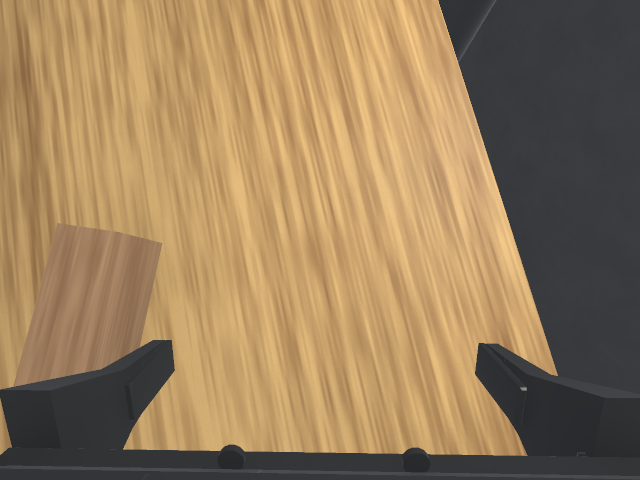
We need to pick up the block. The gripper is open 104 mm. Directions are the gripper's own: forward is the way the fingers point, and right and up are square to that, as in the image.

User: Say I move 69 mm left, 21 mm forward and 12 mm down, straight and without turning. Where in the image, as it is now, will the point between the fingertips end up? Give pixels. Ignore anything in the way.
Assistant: (160, 351)

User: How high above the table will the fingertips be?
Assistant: 31 mm

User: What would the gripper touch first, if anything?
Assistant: The block

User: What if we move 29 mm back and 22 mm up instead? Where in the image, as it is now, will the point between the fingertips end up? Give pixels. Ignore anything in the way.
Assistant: (322, 342)

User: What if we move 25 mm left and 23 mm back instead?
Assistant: (231, 402)

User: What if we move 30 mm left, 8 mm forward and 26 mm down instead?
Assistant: (246, 403)

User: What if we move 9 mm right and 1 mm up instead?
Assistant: (350, 355)

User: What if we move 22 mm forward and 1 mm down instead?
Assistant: (324, 329)

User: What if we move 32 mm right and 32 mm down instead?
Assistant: (410, 436)

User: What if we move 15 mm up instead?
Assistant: (324, 314)

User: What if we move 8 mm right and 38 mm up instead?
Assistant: (350, 249)
